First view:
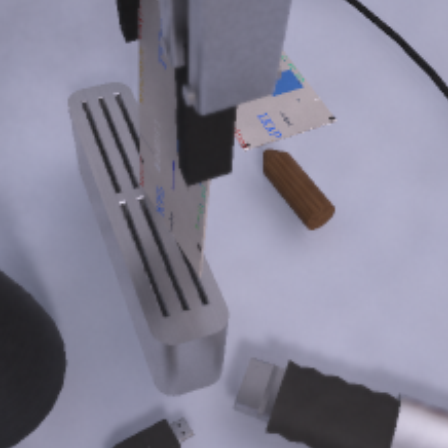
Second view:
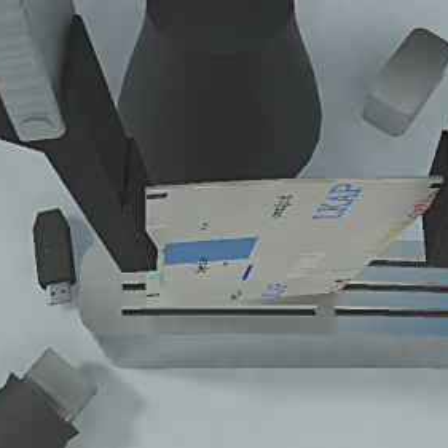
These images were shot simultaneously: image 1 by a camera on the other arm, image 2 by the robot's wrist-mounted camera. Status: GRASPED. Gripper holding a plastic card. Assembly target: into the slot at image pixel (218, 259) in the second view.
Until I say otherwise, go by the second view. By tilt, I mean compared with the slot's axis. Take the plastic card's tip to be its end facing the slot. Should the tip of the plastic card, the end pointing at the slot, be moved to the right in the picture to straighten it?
Yes
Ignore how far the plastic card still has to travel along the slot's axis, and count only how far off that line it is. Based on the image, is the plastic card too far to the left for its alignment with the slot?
No
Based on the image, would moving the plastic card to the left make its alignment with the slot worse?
No
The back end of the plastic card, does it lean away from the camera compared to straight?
No
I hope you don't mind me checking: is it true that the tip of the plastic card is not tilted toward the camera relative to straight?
Yes
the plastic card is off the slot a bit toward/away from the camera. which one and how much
toward, 12.6 mm
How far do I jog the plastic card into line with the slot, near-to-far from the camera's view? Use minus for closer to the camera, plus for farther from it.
+12.6 mm
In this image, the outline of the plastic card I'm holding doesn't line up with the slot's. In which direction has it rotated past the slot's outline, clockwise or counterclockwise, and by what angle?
Counterclockwise, 6°.
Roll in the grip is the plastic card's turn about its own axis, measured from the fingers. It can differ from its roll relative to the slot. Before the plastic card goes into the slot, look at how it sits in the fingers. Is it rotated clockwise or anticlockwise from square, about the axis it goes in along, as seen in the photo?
It's rotated anticlockwise from square.
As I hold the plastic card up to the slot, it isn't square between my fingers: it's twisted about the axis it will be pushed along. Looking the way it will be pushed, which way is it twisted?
Counterclockwise
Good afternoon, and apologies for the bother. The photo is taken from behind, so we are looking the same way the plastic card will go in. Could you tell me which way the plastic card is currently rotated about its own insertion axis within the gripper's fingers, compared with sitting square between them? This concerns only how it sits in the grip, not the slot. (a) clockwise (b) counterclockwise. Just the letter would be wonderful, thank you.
b
